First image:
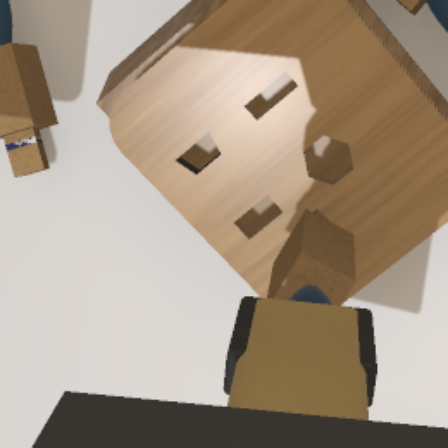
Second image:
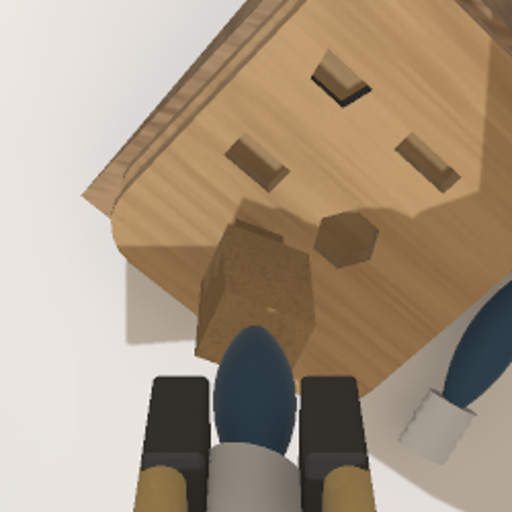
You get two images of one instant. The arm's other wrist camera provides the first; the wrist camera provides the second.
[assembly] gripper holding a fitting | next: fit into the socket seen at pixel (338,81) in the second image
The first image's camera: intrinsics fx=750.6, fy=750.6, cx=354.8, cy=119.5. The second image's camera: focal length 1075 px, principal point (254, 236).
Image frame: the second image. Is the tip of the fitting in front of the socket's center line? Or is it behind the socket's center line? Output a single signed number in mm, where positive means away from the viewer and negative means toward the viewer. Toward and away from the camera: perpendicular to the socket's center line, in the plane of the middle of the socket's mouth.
+28
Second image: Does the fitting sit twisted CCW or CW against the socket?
It sits twisted 20° CCW.
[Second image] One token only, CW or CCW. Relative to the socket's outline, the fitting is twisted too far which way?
CCW
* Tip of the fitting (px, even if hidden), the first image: (314, 228)
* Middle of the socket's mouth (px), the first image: (200, 155)
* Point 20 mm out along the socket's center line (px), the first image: (184, 182)
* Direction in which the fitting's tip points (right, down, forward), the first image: [-0.02, -0.24, 0.97]
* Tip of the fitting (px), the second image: (254, 237)
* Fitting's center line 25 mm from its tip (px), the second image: (254, 305)
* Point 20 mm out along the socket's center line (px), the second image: (347, 121)
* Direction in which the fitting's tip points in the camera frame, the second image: [0.00, -0.45, 0.90]
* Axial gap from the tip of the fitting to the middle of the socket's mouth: 2 mm
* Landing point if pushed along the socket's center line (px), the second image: (254, 233)
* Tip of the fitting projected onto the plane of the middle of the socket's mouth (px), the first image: (315, 225)
